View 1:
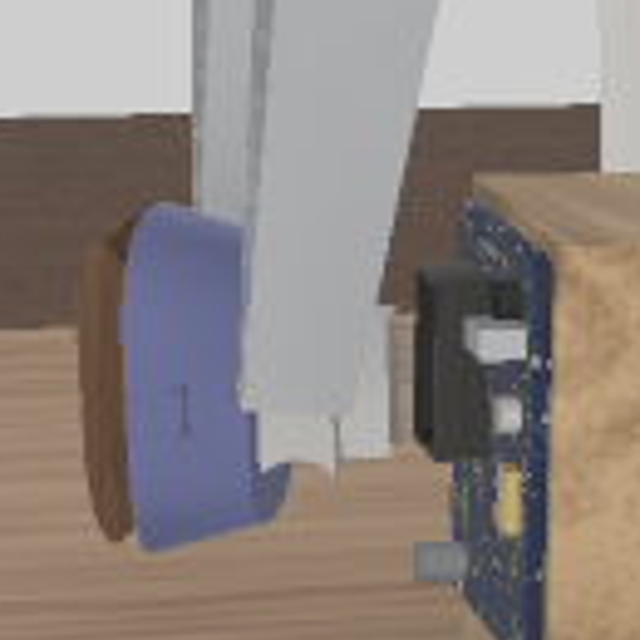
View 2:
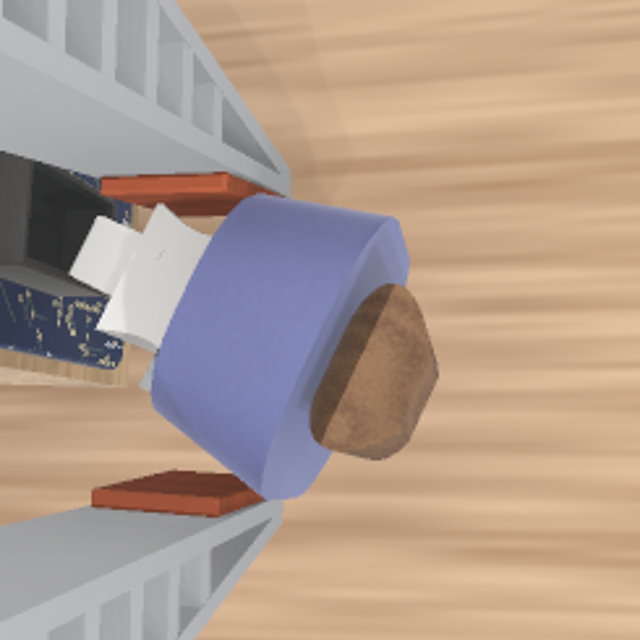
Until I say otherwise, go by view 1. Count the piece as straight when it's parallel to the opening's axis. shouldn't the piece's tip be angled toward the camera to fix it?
no
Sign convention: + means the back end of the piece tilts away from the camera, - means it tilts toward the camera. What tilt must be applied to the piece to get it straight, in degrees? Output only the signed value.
-22.9
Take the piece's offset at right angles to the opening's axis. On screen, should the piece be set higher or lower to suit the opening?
higher
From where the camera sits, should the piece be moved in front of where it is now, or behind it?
in front
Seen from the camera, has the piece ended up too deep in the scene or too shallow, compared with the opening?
Too deep
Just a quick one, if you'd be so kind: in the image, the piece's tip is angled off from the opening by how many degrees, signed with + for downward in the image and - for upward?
+3.0°
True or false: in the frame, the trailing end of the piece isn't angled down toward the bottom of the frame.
True
